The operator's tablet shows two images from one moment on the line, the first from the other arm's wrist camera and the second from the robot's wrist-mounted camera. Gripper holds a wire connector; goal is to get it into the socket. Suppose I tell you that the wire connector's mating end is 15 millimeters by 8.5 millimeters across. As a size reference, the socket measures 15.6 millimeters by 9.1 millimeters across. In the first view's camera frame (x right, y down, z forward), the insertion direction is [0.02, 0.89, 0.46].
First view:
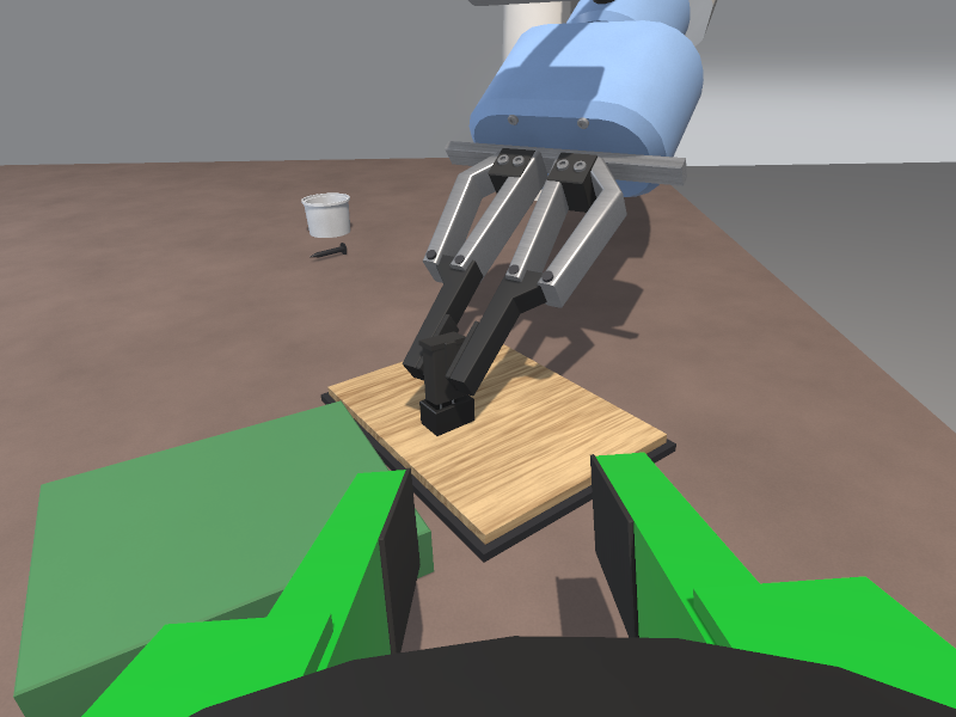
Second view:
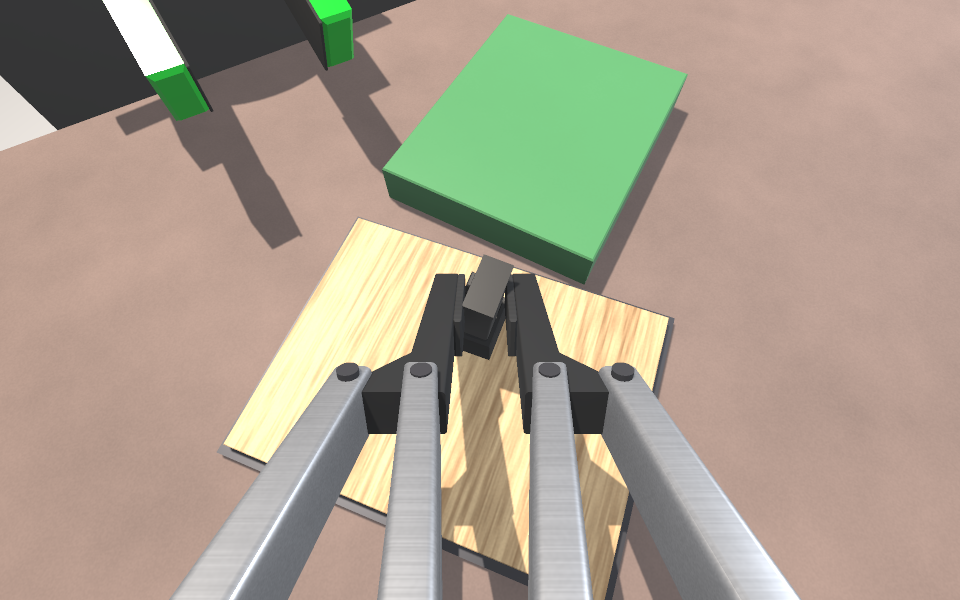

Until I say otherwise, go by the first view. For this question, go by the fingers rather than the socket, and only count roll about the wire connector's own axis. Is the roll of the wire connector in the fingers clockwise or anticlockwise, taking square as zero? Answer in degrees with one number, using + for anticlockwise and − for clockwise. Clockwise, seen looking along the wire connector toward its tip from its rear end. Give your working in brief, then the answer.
Across its tip, its midline runs from (430, 402) to (461, 392)
Square in the fingers, that would run from (434, 404) to (456, 390)
So it's rolled about 21° clockwise
Answer: -21
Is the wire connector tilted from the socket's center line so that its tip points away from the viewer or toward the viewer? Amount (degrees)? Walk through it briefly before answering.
If it were straight, the wire connector would be seen about 59° from end-on
It's seen about 66° from end-on
Its rear end leans 66 - 59 = 7° away from the viewer, so its tip points toward the viewer
Answer: toward, 7°
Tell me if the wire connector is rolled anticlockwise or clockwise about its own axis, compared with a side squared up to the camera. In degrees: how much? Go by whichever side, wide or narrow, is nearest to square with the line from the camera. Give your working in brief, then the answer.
Across its tip, its midline runs from (430, 402) to (461, 392)
Square to the camera, that would run from (427, 398) to (464, 396)
So it's rolled about 32° anticlockwise
Answer: anticlockwise, 32°
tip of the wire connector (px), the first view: (446, 397)
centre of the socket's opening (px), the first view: (446, 399)
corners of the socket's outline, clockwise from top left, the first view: (424, 401), (456, 388), (468, 397), (436, 410)
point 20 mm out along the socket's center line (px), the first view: (444, 355)
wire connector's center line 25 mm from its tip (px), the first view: (442, 338)
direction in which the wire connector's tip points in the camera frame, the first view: [0.03, 0.93, 0.36]
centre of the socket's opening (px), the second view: (481, 316)
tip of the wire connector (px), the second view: (482, 315)
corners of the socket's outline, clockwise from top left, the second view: (477, 292), (503, 300), (486, 342), (459, 333)
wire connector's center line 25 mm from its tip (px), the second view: (488, 285)
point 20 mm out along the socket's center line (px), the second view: (481, 287)
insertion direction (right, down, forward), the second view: [0.00, 0.45, 0.89]
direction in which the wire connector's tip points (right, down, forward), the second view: [-0.07, 0.36, 0.93]
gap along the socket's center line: 0.9 mm
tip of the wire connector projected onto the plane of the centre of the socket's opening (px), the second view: (482, 316)
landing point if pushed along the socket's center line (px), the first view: (446, 399)
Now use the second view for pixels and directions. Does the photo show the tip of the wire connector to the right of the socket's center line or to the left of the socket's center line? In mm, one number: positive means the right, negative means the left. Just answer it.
+0.2
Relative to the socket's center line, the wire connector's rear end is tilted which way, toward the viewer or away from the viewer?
toward
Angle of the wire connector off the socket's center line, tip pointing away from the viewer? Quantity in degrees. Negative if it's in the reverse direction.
+6
